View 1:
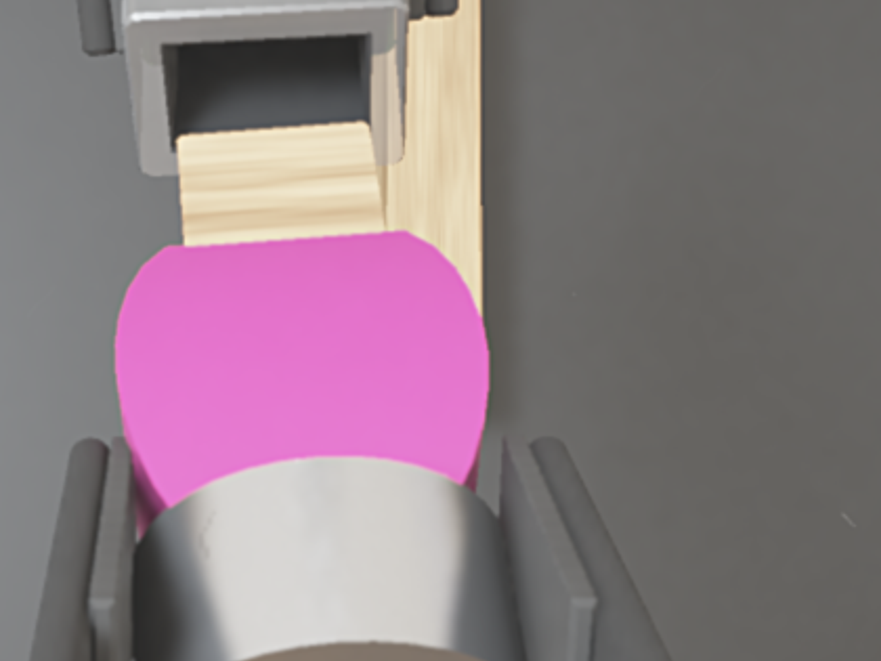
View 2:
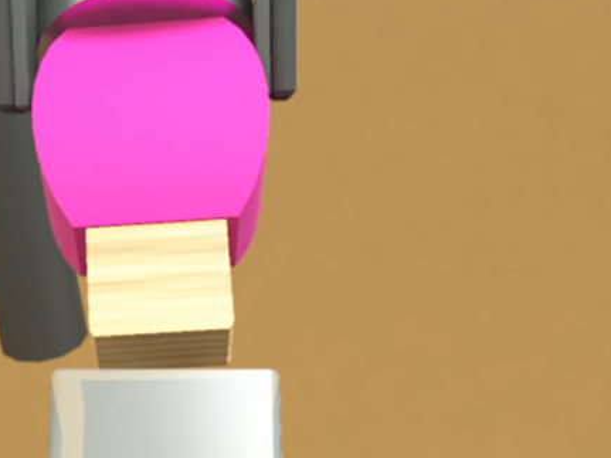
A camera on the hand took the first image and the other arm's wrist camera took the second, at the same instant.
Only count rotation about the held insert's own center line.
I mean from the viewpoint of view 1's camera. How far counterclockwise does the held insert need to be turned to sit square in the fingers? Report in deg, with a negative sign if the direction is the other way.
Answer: -2
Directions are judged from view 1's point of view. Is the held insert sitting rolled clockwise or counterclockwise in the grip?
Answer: counterclockwise
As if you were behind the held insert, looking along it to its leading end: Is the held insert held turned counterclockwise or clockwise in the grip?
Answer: counterclockwise
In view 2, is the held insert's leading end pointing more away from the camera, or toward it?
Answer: toward
